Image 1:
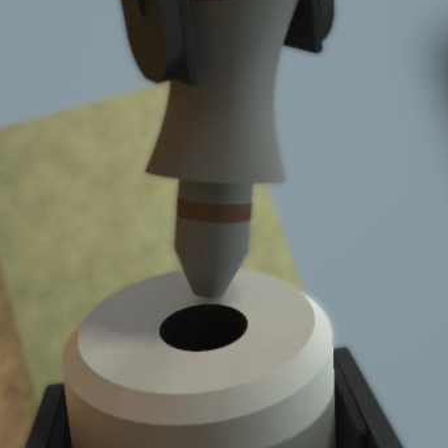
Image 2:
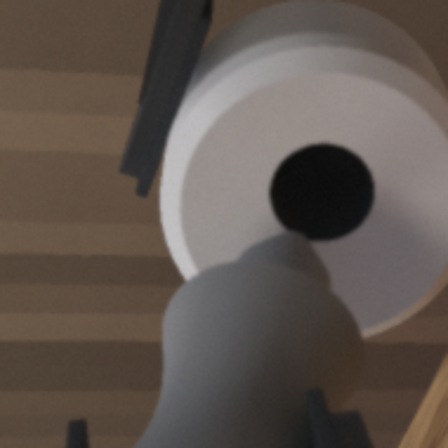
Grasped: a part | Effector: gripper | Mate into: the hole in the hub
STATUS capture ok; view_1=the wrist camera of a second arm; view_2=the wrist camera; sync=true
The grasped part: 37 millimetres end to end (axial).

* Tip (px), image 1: [208, 293]
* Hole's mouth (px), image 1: [203, 326]
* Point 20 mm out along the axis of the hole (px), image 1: [191, 161]
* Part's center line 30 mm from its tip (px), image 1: [224, 52]
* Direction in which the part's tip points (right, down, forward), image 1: [-0.07, 1.00, -0.01]
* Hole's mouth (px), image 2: [322, 192]
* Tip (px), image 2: [291, 247]
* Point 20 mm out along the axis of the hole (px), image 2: [338, 294]
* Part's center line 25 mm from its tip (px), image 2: [236, 433]
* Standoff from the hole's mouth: 1.0 mm
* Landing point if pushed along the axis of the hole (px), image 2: [291, 243]
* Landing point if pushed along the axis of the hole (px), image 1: [208, 300]
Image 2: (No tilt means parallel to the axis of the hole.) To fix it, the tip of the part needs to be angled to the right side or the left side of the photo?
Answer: It needs to be angled to the left side.
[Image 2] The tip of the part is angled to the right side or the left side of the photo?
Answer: It is angled to the right side.
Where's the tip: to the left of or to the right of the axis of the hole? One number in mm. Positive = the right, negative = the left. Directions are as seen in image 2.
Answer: -3.5
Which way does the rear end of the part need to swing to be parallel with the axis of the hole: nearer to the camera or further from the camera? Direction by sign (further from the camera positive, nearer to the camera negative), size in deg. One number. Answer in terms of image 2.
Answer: -7
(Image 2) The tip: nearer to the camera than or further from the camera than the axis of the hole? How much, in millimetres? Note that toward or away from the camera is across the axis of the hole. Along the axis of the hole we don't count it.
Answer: Further, 4.8 mm
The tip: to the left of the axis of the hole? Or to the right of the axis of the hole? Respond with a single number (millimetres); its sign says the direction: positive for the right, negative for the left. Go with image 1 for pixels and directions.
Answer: +0.8
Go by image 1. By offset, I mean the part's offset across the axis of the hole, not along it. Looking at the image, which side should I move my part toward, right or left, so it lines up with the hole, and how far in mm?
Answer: Left, 0.8 mm
